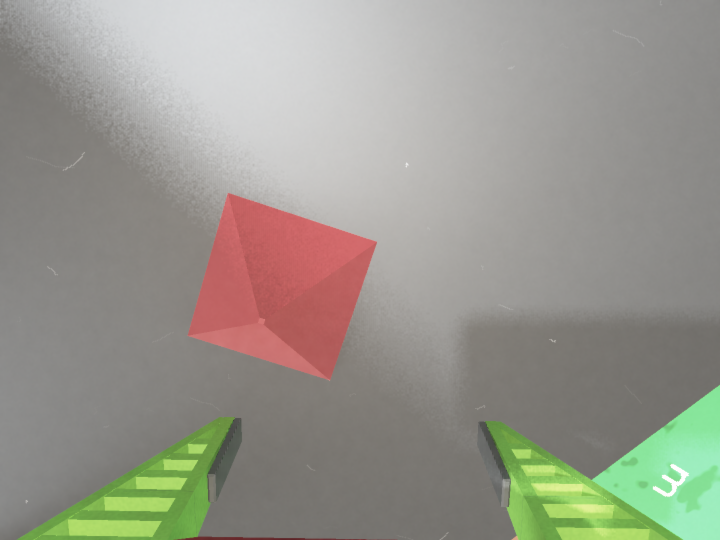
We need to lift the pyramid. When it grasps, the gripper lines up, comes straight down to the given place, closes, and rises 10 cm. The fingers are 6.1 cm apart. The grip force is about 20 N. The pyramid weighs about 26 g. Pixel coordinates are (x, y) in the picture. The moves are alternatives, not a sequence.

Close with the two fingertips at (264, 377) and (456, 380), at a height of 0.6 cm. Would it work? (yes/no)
no

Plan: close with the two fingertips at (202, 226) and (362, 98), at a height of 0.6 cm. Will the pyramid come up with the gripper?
No
